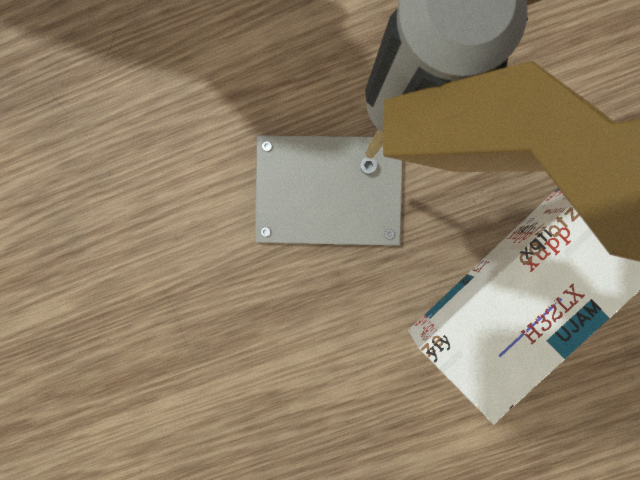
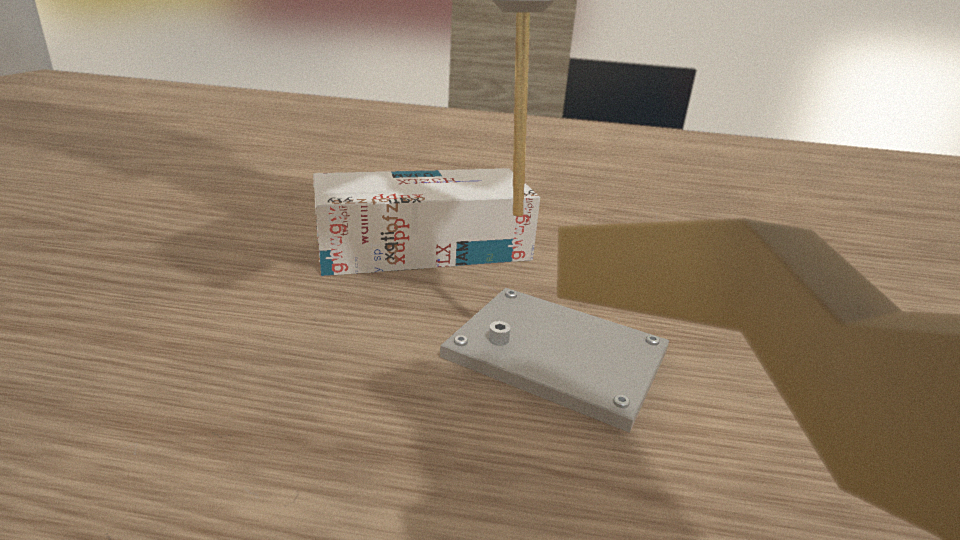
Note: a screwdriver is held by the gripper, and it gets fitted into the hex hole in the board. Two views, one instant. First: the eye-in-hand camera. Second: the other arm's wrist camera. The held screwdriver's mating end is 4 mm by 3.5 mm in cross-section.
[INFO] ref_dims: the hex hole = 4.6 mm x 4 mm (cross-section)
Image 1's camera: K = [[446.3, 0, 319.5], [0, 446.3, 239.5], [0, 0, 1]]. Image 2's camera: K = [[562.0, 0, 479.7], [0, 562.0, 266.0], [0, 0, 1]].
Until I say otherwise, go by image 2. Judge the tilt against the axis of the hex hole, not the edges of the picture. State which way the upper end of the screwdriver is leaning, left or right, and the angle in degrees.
Left, 4 degrees

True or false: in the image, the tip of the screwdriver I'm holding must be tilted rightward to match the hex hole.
False

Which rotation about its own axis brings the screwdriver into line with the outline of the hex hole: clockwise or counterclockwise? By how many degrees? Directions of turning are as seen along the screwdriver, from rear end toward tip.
Unclear from this view: probably between 11 deg clockwise and 17 deg counterclockwise. A closer look or another angle would help.

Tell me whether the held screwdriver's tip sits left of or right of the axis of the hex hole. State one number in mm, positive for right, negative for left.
2.2

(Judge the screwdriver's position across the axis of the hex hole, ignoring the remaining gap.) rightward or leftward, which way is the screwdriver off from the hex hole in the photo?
rightward

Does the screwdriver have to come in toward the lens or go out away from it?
in
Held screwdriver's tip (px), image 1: [370, 153]
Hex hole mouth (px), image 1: [368, 165]
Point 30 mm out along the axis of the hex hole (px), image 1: [372, 154]
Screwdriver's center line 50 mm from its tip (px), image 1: [393, 118]
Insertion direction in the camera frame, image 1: [0.06, -0.02, 1.00]
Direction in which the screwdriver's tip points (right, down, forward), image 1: [-0.01, -0.01, 1.00]
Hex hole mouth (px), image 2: [500, 326]
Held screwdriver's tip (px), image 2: [517, 214]
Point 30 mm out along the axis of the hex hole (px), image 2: [507, 254]
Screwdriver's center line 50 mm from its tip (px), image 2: [521, 57]
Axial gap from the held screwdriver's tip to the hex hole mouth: 44.6 mm
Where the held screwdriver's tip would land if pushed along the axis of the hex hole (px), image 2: [506, 325]
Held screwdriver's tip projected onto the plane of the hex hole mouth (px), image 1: [365, 169]

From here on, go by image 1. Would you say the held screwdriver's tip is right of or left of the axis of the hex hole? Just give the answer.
Left
